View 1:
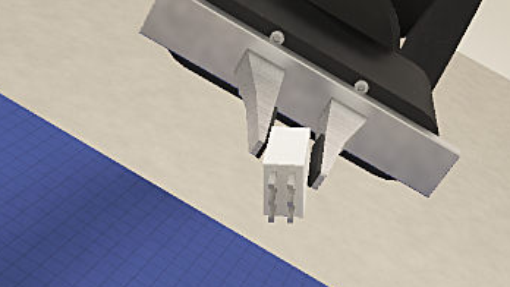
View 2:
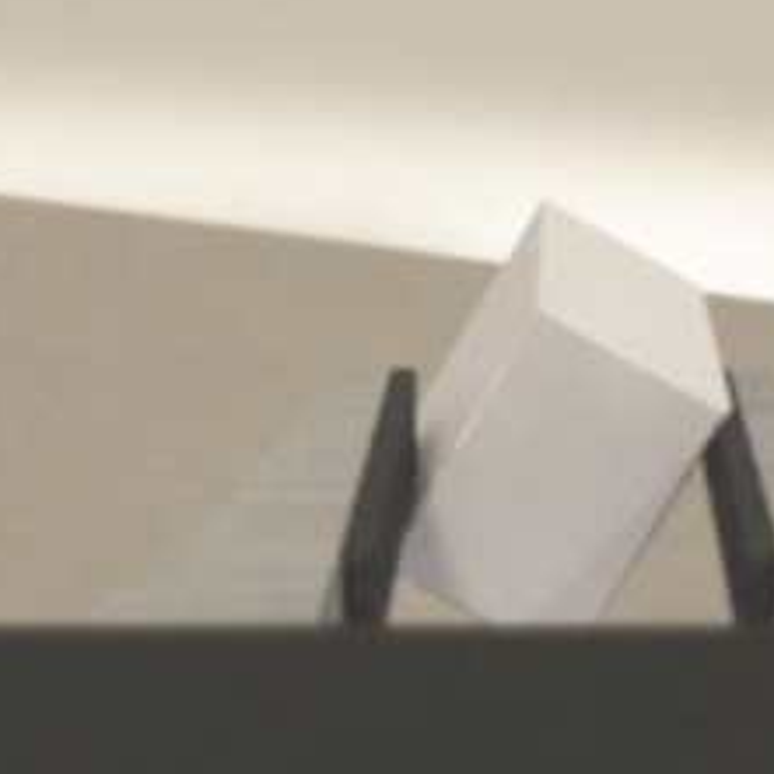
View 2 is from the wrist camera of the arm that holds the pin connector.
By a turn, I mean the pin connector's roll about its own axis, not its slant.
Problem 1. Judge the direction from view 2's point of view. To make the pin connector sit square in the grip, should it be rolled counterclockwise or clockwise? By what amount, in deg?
30° counterclockwise

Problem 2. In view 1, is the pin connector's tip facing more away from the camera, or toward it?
toward

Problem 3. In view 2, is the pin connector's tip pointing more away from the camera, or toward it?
away

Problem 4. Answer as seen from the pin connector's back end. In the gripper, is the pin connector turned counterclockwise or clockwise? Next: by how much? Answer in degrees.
30° clockwise
